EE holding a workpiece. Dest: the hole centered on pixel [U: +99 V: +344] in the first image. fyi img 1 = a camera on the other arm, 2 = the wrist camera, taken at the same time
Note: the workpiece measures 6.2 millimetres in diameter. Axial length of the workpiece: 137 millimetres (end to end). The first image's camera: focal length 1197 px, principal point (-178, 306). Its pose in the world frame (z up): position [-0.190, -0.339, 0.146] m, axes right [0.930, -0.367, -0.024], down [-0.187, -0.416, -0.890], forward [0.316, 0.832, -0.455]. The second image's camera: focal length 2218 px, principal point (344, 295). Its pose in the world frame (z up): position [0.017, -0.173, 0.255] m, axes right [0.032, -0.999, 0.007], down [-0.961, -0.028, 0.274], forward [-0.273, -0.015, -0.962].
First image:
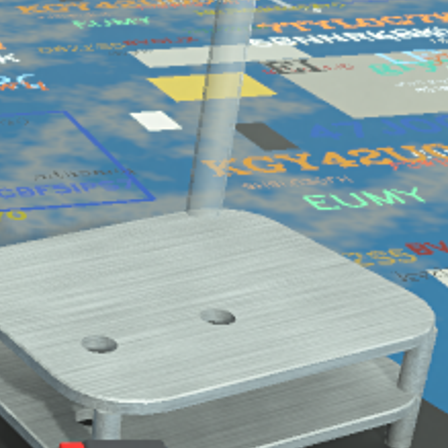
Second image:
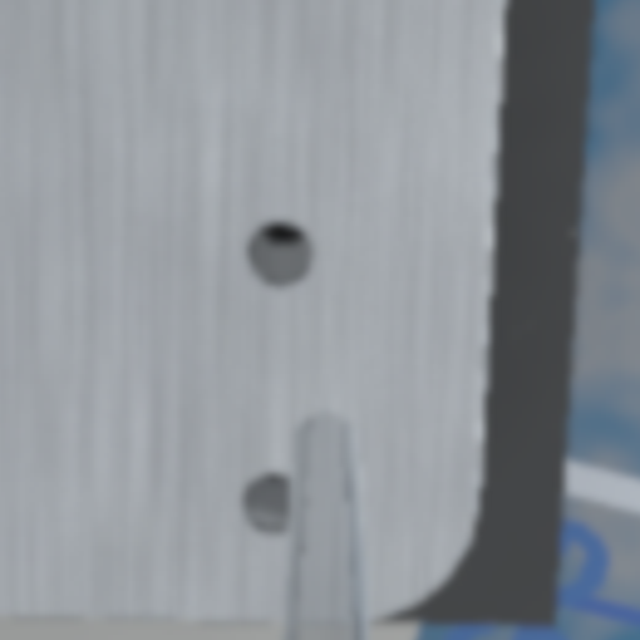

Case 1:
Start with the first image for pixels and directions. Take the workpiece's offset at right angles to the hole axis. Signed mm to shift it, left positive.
16 mm
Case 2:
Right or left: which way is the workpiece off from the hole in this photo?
It's off to the right.
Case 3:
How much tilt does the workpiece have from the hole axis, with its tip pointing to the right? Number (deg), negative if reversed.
-1
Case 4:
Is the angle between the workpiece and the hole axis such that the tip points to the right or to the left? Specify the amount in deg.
1° left
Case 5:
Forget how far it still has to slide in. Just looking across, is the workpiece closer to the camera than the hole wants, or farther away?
farther away
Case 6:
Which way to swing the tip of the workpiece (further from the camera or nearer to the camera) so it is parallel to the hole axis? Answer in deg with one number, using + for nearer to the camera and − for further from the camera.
-1
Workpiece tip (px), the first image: (203, 212)
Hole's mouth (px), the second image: (273, 504)
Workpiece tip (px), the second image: (326, 443)
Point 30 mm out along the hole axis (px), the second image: (266, 620)
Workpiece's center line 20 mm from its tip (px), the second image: (326, 517)
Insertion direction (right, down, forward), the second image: [-0.01, -0.27, 0.96]
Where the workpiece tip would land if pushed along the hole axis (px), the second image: (326, 359)
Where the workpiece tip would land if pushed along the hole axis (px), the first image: (186, 339)
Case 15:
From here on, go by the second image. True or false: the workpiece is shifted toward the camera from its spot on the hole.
True
